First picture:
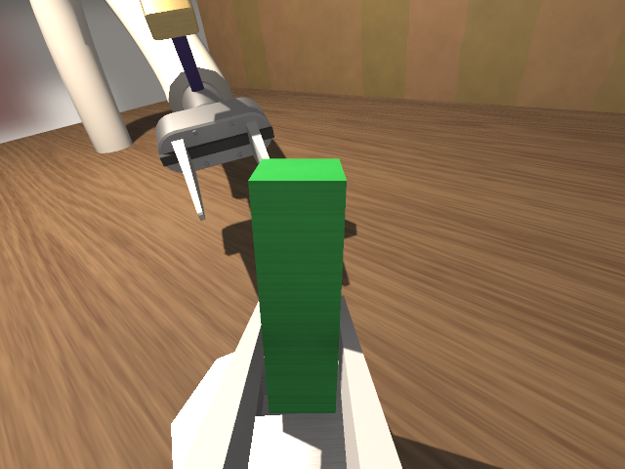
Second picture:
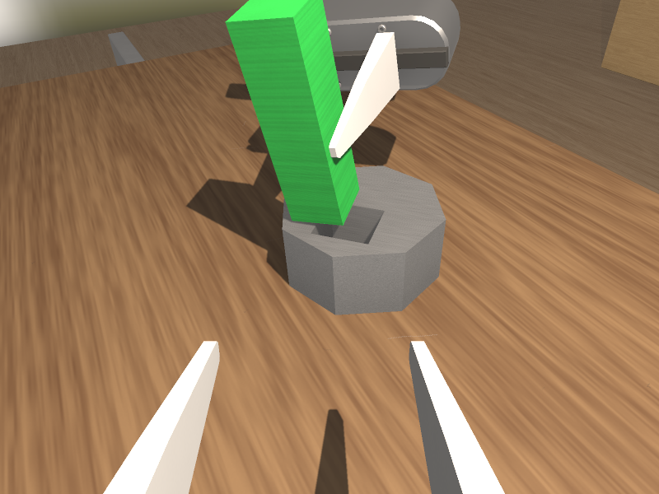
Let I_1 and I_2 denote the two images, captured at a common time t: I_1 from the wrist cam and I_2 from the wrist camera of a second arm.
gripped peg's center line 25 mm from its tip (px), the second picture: (316, 169)
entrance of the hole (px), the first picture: (276, 383)
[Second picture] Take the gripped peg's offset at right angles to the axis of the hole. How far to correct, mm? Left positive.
-12 mm
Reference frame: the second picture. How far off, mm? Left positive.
12 mm
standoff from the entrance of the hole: 5 mm
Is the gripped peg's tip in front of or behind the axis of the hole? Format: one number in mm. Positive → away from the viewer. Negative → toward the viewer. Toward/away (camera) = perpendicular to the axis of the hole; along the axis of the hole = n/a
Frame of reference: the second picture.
10
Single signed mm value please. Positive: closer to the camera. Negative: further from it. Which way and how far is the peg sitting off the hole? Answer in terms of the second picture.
-10
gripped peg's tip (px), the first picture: (303, 384)
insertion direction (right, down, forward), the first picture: [0.10, 0.82, 0.57]
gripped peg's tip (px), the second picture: (326, 204)
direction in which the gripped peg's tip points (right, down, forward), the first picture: [0.00, 0.90, 0.43]
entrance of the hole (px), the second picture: (348, 221)
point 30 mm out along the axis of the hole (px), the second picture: (347, 174)
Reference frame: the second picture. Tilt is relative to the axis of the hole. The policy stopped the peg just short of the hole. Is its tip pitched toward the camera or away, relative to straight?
Its tip is pitched away from the camera.
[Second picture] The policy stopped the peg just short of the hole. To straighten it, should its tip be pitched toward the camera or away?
Its tip should be pitched toward the camera.
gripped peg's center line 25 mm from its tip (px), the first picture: (302, 347)
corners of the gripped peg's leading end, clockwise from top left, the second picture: (311, 186), (359, 189), (343, 225), (291, 220)
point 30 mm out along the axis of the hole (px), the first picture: (265, 348)
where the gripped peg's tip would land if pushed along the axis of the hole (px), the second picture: (326, 212)
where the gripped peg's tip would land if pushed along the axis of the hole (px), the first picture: (304, 390)
